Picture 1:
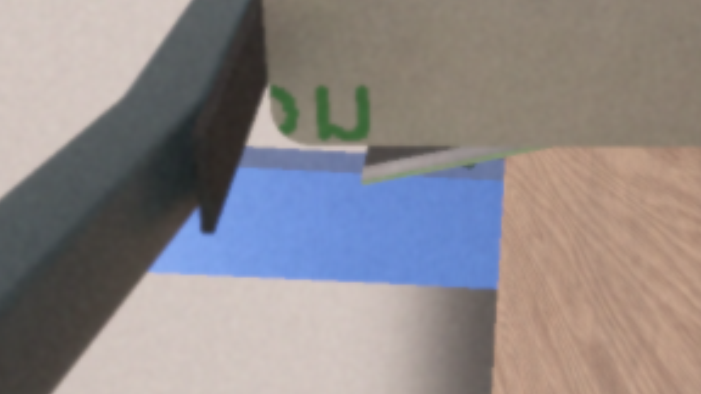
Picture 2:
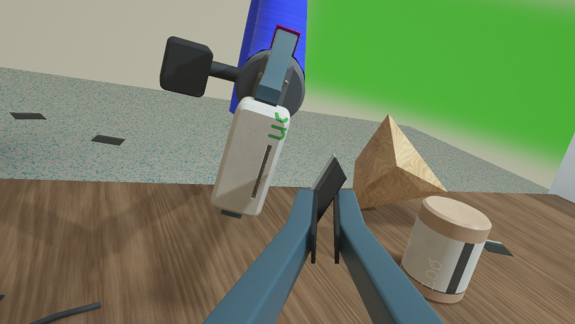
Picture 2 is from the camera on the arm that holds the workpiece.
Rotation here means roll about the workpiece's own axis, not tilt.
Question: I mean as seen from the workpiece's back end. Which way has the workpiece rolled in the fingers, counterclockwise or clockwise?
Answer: clockwise

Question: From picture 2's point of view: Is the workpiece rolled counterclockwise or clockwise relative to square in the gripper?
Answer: clockwise

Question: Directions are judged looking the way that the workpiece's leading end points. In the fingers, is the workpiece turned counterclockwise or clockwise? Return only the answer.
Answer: clockwise

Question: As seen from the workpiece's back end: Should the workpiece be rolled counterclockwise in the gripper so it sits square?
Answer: yes
